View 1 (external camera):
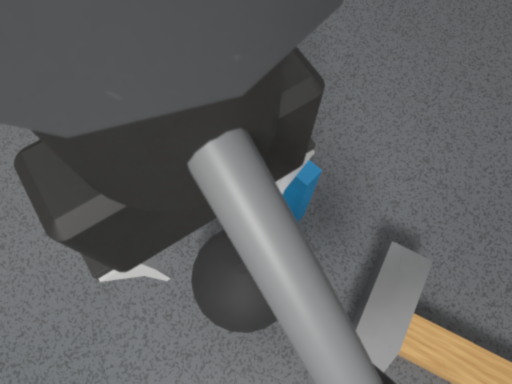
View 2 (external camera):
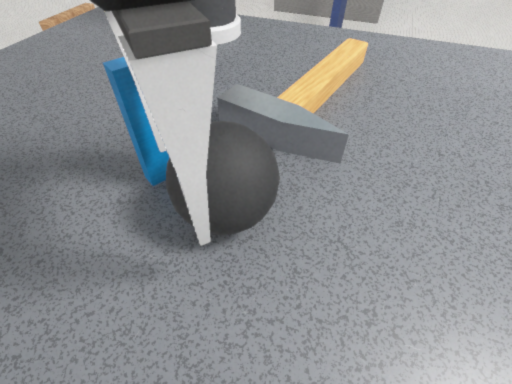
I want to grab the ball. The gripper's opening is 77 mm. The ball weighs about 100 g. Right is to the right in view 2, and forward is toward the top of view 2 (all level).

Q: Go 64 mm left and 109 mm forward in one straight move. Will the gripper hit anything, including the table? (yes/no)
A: yes
